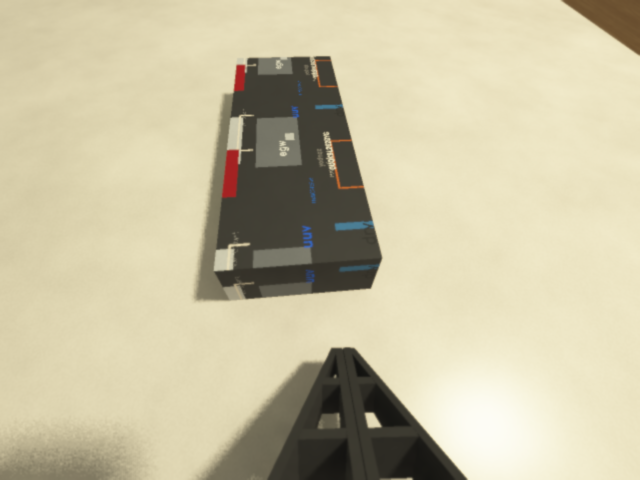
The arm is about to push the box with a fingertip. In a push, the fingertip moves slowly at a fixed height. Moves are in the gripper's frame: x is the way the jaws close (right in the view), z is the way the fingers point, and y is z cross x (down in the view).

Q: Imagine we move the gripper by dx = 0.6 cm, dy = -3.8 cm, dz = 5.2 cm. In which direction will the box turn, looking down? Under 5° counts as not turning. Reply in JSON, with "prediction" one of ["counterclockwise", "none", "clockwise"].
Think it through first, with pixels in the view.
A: The push goes from [342, 357] to [346, 202].
In the view, it goes mostly up.
The center of mass is at [291, 151].
The push's line passes right of the center of mass.
Pushing up, right of the center of mass, turns it counterclockwise.
Answer: {"prediction": "counterclockwise"}

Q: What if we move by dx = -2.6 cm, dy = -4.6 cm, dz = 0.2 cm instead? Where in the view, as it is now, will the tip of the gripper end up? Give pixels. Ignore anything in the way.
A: [247, 213]

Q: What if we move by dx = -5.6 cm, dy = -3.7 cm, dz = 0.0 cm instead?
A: [136, 246]

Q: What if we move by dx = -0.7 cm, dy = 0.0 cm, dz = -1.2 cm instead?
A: [321, 389]

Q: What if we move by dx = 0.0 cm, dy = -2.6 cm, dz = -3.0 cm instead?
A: [363, 356]

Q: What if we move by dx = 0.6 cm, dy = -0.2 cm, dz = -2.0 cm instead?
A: [374, 407]
